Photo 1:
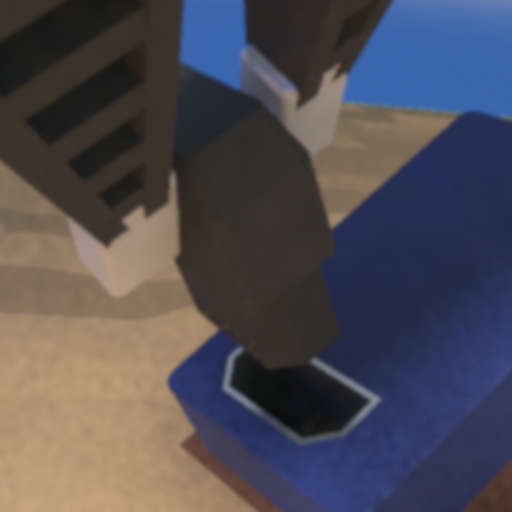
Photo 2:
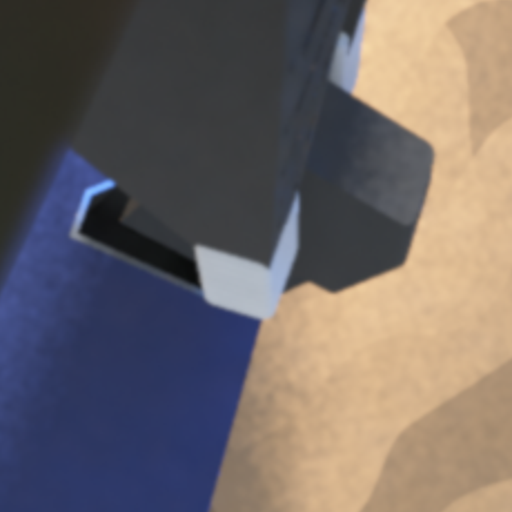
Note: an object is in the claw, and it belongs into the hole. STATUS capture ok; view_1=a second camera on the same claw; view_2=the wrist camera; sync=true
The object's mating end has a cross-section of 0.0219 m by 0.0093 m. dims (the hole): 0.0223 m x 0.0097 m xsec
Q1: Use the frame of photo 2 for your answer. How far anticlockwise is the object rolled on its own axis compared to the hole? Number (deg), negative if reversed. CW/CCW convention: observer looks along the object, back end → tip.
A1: -4

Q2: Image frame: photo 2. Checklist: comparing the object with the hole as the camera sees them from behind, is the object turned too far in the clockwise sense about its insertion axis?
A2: Yes

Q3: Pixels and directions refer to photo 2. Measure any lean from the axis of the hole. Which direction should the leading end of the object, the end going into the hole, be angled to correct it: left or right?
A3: left

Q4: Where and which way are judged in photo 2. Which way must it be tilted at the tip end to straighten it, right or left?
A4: left

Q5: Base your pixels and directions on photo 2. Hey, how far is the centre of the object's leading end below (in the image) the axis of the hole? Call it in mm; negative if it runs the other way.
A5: 2

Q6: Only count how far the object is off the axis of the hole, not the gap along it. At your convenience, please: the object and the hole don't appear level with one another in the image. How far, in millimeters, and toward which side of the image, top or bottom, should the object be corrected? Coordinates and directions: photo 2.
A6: Toward the top, 2 mm
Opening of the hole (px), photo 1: (289, 387)
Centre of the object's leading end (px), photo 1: (259, 319)
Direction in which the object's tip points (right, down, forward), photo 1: [0.30, 0.66, 0.69]
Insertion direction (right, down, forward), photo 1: [0.35, 0.67, 0.66]
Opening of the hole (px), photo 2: (162, 236)
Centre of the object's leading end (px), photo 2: (209, 230)
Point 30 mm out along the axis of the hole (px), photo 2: (268, 166)
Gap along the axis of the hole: 11 mm
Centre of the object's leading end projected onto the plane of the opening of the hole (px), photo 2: (174, 252)
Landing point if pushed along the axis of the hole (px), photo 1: (285, 373)

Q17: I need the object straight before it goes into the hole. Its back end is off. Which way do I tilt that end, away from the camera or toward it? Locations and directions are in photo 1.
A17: Away from the camera.
